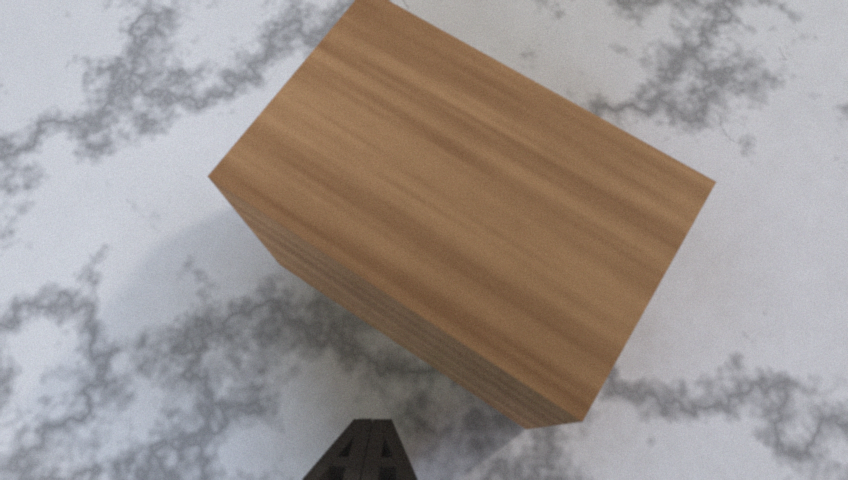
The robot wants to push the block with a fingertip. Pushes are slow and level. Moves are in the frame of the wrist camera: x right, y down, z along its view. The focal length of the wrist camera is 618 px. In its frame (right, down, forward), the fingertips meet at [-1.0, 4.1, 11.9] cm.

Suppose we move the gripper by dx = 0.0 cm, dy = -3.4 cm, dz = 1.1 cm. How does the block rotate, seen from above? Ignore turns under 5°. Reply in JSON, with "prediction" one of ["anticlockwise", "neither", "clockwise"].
{"prediction": "clockwise"}
